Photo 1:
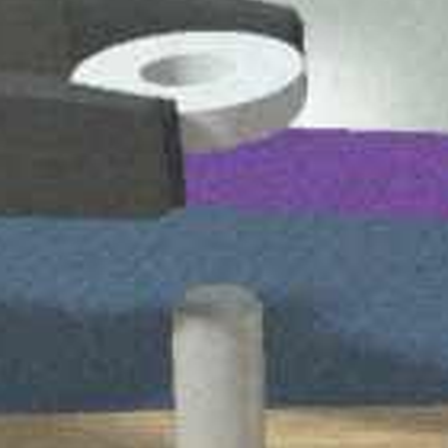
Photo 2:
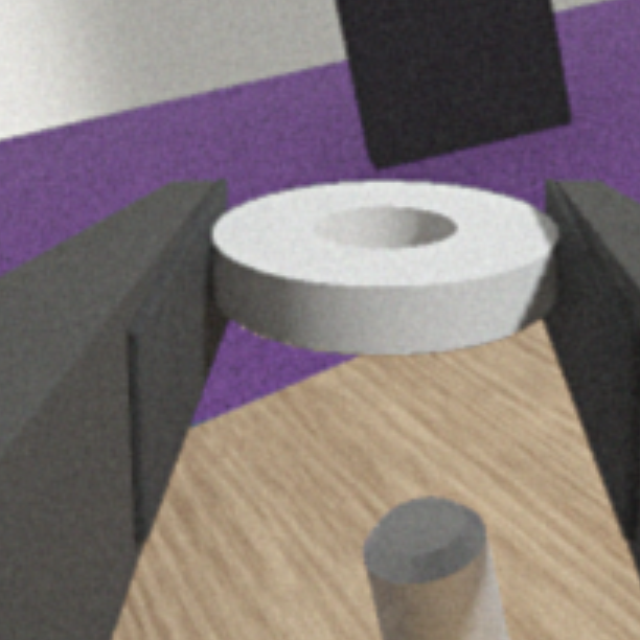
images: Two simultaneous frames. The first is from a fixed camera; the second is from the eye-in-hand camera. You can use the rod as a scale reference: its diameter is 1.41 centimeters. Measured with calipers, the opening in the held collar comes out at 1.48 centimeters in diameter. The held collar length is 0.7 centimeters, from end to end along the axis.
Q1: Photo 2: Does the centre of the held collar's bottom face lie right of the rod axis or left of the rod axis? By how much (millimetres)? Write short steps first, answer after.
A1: Leading end at (385, 287), rod at (420, 524)
Gap along the axis ≈ 29.3 mm
Pushed straight on, it lands at (439, 534)
Its miss has a component of 15.9 px right
Scale that way ≈ 9.12 px/mm
Offset = 15.9 / 9.12 = 1.7 mm
Answer: Right, 1.7 mm
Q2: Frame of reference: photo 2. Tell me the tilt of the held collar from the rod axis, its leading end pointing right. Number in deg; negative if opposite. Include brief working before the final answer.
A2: Leading end at (385, 287)
10 mm back along its center line: (385, 193)
If it were straight, that would be at (366, 196)
The difference has a component of 20.0 px right
At about 9.85 px/mm, that's 20.0 / 9.85 = 2.0 mm
Its upper end leans asin(2.0 / 10) = 12° that way, so its leading end points left
Answer: -12
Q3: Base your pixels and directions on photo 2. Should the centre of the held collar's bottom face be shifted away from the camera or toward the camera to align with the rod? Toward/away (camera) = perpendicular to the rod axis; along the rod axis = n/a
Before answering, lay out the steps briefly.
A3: Photo 2: leading end at (385, 287), rod at (420, 524)
Photo 1: leading end at (191, 109), rod at (216, 293)
Let g be the gap along the axis, d the offset away from photo 2's camera, and s the offset to the right in photo 2
s ≈ 1.7 mm
In photo 2 it looks 22.7 mm out along the axis: 0.82 g + 0.57 d = 22.7
In photo 1 it looks -2.9 mm across the axis (right is positive): 0.91 d - 0.42 s = -2.9
Solving: g = 29.4 mm, d = -2.4 mm
Answer: Away
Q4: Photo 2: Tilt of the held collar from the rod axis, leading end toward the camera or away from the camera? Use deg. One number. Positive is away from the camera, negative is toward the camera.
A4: -2
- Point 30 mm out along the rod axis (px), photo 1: (210, 103)
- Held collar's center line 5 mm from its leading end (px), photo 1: (188, 78)
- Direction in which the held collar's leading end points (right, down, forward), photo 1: [0.06, 0.92, 0.38]
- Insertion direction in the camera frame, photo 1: [0.02, 0.98, 0.18]
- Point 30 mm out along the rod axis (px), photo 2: (366, 276)
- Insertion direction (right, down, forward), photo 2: [0.20, 0.96, 0.21]
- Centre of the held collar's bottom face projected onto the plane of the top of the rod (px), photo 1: (197, 295)
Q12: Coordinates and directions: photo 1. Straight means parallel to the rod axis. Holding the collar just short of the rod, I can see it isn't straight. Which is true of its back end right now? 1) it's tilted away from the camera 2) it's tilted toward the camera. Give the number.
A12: 2
